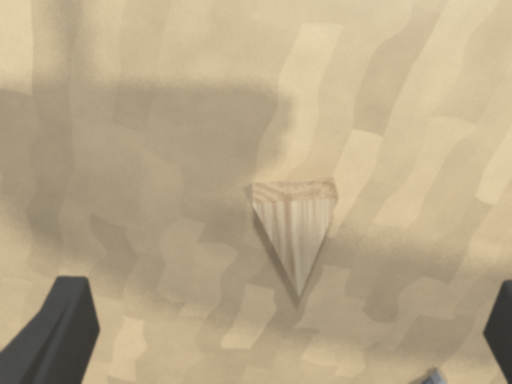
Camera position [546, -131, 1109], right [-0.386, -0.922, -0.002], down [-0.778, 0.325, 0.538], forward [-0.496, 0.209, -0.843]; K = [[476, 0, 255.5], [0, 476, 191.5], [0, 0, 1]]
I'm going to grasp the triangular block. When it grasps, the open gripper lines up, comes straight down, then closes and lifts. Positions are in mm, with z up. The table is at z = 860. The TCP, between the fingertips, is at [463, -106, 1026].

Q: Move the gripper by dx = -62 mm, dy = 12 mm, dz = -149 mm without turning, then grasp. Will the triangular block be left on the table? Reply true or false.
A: false
